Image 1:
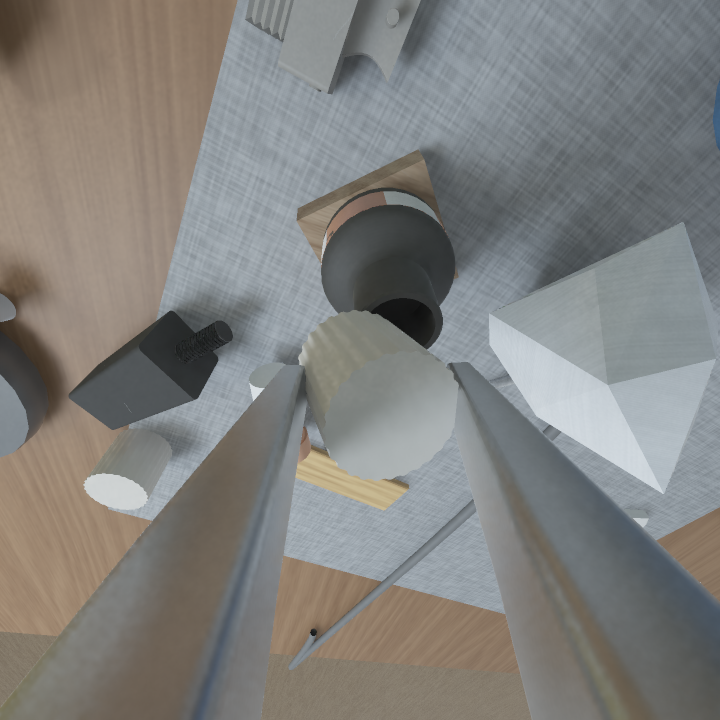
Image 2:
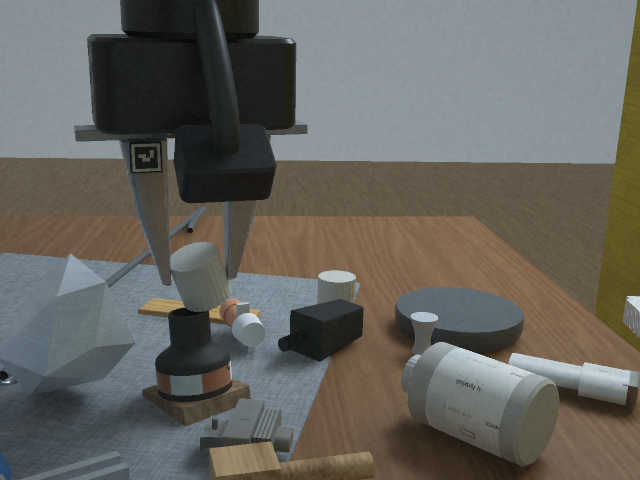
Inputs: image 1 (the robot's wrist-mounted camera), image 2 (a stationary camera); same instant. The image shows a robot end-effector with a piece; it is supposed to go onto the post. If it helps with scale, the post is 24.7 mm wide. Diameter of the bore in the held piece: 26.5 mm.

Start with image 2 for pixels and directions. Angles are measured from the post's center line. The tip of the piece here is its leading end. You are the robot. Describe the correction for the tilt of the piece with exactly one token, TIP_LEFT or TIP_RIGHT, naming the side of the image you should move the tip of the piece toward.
TIP_LEFT
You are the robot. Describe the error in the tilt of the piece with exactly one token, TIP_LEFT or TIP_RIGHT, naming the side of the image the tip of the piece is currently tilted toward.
TIP_RIGHT
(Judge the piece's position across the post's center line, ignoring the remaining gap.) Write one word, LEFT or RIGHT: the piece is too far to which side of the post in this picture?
RIGHT
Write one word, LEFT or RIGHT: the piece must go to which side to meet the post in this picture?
LEFT
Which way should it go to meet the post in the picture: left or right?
Left
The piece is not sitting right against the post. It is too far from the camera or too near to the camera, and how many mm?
Too far from the camera, by 8.6 mm.
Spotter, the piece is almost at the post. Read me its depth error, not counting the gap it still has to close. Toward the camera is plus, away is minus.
-8.6 mm
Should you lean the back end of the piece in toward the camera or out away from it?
away
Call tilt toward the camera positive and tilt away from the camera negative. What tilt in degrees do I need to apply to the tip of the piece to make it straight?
+20°
